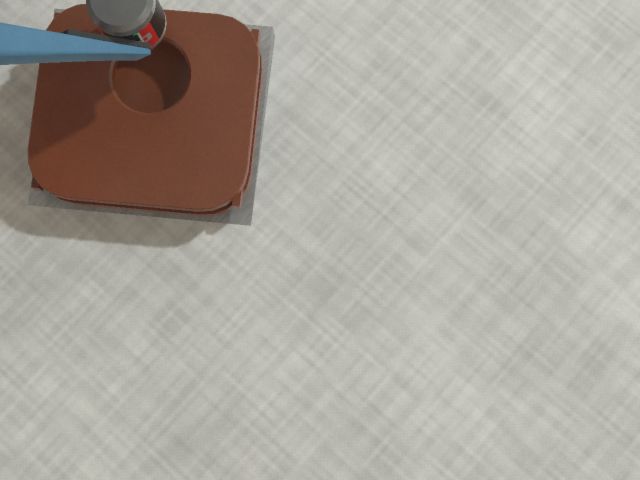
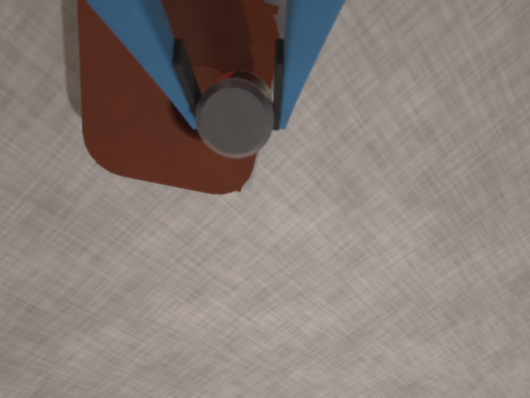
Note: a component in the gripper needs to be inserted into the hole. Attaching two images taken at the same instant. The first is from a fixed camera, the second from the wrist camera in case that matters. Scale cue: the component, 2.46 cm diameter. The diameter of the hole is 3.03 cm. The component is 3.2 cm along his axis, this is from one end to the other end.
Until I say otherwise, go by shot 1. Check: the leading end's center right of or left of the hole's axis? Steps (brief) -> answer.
Leading end at (135, 25), hole at (149, 74)
Gap along the axis ≈ 9.5 mm
Pushed straight in, it lands at (140, 33)
Its miss has a component of 10.8 px left
Scale that way ≈ 2.54 px/mm
Offset = 10.8 / 2.54 = 4.3 mm
Final answer: left
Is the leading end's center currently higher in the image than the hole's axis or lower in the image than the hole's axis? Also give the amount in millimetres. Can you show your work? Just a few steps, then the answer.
Leading end at (135, 25), hole at (149, 74)
Gap along the axis ≈ 9.5 mm
Pushed straight in, it lands at (140, 33)
Its miss has a component of 41.5 px up in the image
Scale that way ≈ 2.47 px/mm
Offset = 41.5 / 2.47 = 16.8 mm
Final answer: higher, 16.8 mm
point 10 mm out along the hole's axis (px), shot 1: (145, 67)
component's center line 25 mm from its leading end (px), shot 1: (122, 4)
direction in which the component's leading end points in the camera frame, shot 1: [0.04, 0.15, 0.99]
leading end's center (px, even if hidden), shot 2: (241, 103)
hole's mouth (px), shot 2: (203, 104)
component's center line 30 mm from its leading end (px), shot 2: (234, 120)
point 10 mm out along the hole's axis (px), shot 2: (198, 109)
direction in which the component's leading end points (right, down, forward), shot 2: [0.01, -0.45, 0.89]
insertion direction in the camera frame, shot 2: [0.01, -0.45, 0.89]
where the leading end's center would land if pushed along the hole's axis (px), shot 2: (243, 98)
